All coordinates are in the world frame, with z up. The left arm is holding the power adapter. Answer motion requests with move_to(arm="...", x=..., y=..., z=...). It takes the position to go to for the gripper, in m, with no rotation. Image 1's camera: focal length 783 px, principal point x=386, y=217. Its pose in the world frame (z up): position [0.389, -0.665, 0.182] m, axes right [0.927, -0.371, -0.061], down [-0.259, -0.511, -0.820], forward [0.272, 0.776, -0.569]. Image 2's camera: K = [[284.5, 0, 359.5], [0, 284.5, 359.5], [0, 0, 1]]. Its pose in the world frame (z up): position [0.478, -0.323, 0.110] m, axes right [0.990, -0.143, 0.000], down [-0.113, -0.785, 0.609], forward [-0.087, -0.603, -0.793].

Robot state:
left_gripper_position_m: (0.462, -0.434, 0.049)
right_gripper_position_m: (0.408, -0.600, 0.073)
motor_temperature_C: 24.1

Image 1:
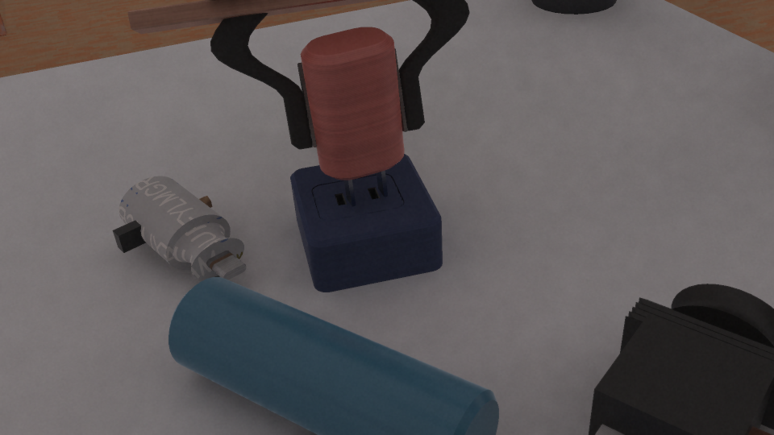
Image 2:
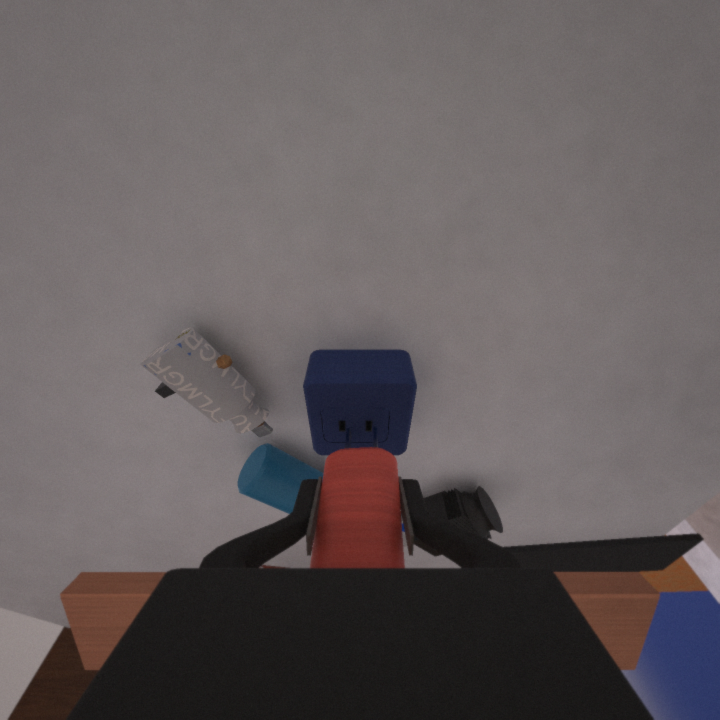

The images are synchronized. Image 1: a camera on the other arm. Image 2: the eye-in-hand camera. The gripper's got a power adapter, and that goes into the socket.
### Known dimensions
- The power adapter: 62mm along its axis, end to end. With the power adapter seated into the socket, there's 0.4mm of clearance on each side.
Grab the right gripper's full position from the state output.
(0.408, -0.600, 0.073)

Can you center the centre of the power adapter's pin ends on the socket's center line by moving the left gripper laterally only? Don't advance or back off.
move_to(arm="left", x=0.459, y=-0.431, z=0.049)

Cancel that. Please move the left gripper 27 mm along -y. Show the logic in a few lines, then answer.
Now at (0.462, -0.434, 0.049)
Move by (0.000, -0.027, 0.000)
x: 0.462 + 0.000 = 0.462
y: -0.434 - 0.027 = -0.461
z: 0.049 + 0.000 = 0.049
=> move_to(arm="left", x=0.462, y=-0.461, z=0.049)
